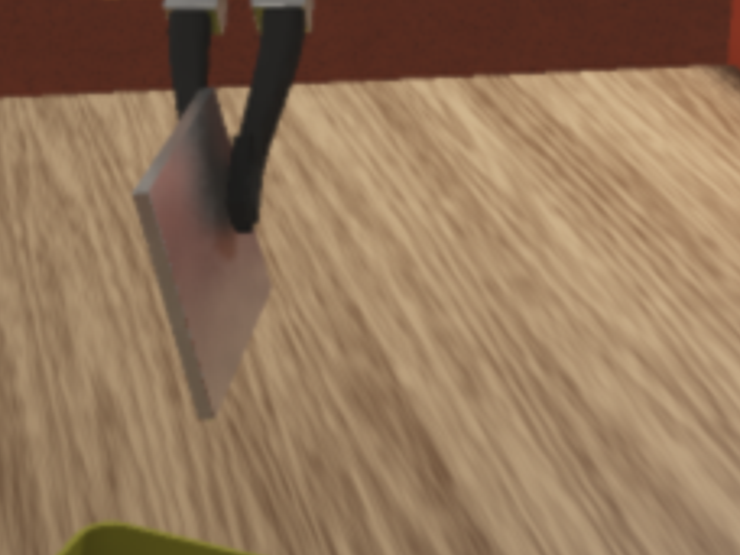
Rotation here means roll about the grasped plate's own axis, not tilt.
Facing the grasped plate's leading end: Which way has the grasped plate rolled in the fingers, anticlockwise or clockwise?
anticlockwise
